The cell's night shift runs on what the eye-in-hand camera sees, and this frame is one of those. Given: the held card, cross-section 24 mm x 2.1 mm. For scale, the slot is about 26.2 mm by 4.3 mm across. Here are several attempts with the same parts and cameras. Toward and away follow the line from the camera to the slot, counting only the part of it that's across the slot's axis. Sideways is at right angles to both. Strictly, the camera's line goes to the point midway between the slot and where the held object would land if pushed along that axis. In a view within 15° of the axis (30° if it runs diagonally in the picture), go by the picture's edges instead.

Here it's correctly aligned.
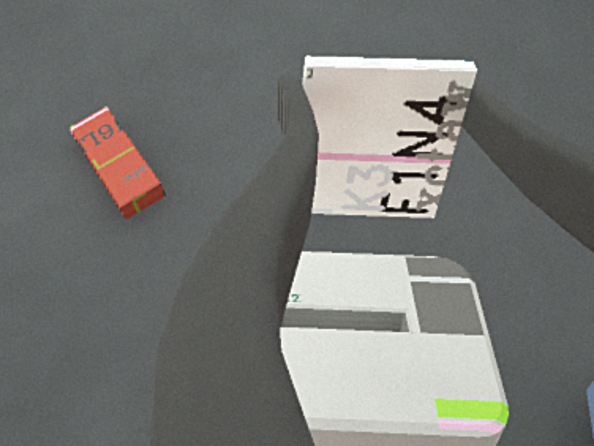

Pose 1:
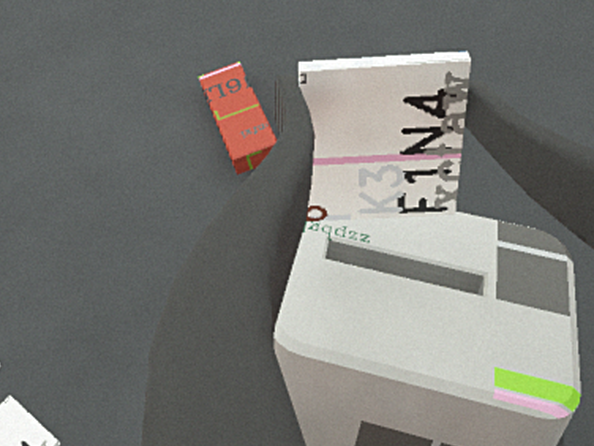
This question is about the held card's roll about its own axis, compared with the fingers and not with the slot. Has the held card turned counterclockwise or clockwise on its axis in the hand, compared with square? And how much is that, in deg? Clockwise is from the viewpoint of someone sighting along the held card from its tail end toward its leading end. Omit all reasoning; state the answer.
0°
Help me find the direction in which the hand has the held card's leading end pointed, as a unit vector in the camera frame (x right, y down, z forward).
[0.12, 0.80, 0.59]

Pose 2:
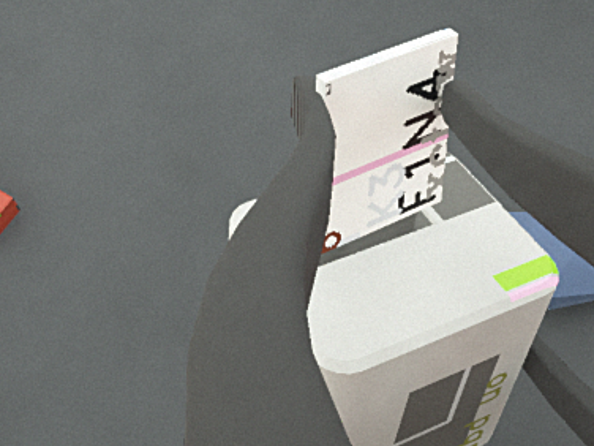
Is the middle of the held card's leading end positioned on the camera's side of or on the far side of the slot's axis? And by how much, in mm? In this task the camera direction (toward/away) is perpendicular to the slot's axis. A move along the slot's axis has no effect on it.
6.0 mm to the camera's side
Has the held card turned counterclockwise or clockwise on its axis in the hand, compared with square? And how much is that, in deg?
30° counterclockwise
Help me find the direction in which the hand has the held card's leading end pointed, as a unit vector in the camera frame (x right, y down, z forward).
[0.08, 0.87, 0.49]

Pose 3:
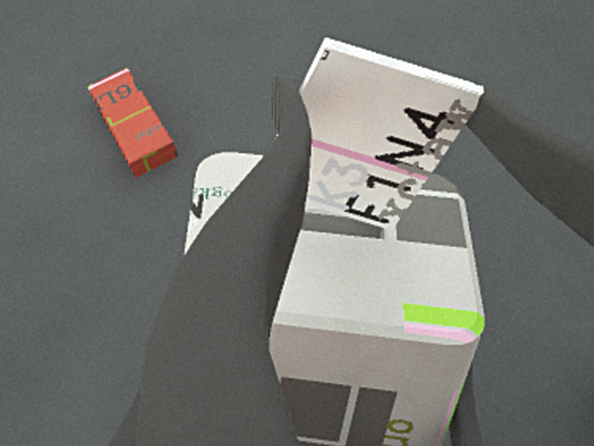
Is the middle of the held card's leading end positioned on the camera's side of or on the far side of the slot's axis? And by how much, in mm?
2.8 mm to the camera's side
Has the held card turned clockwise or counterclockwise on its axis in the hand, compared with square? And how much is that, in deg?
6° clockwise
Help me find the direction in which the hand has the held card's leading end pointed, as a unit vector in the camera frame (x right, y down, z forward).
[-0.25, 0.73, 0.63]
